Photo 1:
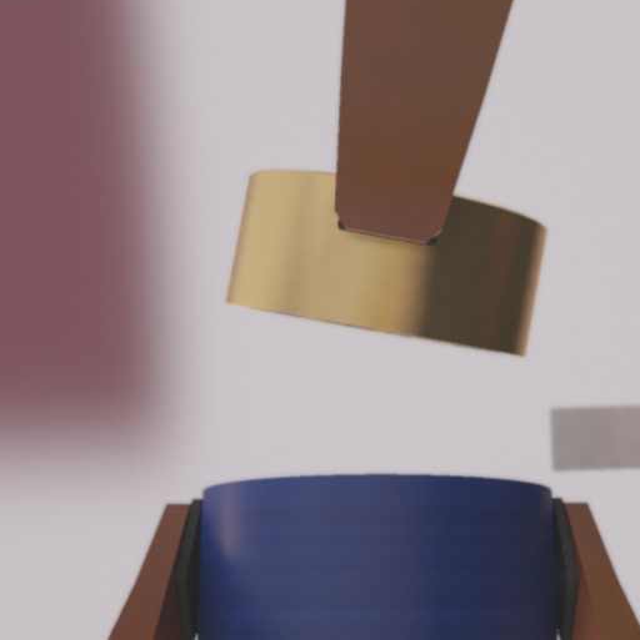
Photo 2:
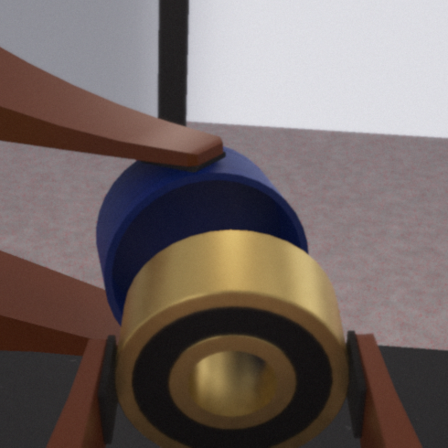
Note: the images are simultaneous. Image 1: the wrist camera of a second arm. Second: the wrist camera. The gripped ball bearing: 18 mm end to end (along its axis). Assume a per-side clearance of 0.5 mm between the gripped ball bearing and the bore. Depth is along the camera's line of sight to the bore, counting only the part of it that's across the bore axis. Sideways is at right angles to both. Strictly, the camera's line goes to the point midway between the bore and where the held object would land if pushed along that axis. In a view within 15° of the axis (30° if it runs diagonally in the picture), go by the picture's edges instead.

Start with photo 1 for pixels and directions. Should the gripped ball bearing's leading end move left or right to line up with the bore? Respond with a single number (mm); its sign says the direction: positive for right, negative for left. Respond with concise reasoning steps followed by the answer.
Leading end at (375, 330), bore at (377, 492)
Gap along the axis ≈ 23.0 mm
Pushed straight in, it lands at (375, 492)
Its miss has a component of 2.4 px left
Scale that way ≈ 7.26 px/mm
Offset = 2.4 / 7.26 = 0.3 mm
Final answer: 0.3

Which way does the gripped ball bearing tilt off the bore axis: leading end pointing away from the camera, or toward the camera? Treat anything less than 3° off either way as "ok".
away

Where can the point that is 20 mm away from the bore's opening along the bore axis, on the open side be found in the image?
(378, 351)

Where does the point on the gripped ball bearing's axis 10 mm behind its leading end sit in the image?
(388, 262)

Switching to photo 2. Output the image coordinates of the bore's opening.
(209, 271)

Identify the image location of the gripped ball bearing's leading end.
(231, 318)

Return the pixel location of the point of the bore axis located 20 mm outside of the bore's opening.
(229, 313)

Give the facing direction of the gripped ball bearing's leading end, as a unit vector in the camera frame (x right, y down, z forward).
[-0.03, -0.53, 0.85]

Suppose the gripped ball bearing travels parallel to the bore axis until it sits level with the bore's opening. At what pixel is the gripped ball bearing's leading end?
(208, 270)
